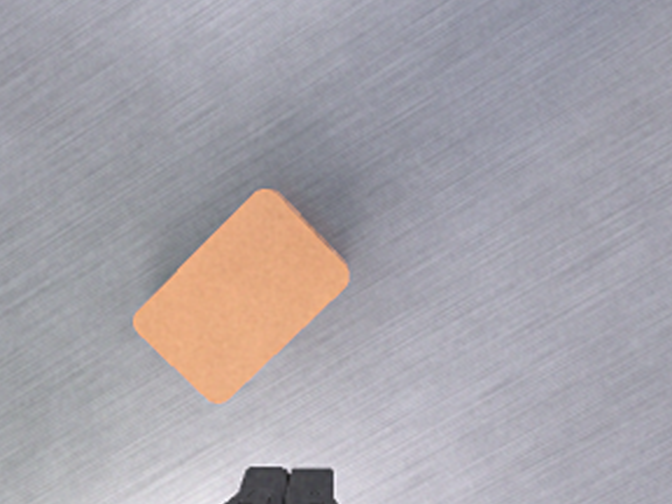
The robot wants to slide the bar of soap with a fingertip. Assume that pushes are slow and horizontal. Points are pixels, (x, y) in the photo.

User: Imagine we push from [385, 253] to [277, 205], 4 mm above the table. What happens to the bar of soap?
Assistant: It slides, and turns counterclockwise by about 30° (seen from above).
